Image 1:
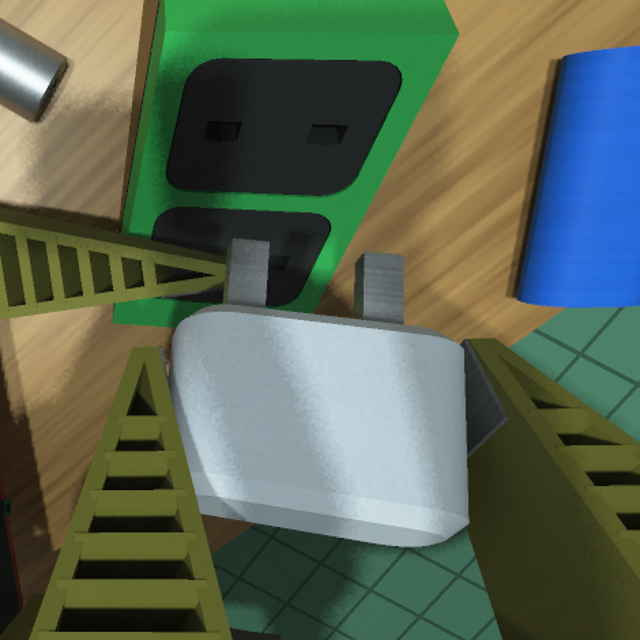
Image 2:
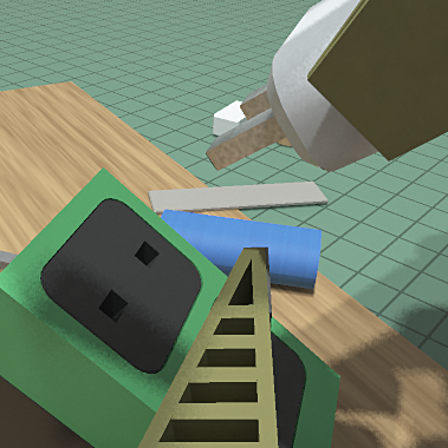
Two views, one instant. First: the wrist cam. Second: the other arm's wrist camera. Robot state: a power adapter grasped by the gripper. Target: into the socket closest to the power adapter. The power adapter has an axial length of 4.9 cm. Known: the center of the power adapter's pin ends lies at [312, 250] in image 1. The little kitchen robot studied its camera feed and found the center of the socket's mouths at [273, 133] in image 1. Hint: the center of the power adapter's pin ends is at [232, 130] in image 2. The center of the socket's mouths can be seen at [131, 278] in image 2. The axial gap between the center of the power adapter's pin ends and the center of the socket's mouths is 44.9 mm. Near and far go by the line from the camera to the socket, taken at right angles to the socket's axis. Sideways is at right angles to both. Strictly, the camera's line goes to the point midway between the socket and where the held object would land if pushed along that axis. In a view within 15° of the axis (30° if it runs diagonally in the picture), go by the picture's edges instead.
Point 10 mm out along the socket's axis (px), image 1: [278, 161]
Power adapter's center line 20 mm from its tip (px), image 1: [308, 351]
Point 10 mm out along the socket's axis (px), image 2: [155, 255]
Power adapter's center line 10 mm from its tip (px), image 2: [276, 106]
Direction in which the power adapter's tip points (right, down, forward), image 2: [-0.77, 0.29, 0.57]
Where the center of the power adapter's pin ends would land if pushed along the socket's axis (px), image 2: [108, 258]
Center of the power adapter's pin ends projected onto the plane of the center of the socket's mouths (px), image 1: [285, 104]
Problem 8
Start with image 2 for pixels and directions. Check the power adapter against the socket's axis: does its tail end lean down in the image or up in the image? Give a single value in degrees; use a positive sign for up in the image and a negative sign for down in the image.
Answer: -16
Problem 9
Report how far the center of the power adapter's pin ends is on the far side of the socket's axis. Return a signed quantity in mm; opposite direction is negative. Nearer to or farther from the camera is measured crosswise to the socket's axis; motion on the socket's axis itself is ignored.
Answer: -0.5
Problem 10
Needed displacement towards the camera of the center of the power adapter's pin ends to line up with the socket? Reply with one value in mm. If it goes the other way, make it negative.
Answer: -0.5
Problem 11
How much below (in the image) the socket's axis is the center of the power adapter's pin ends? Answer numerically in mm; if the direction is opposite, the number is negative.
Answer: -7.2
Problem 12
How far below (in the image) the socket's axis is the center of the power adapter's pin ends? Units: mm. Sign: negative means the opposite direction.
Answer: -7.2
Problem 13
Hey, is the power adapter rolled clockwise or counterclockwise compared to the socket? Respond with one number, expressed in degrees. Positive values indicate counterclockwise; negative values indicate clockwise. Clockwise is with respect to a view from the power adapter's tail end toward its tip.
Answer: 0
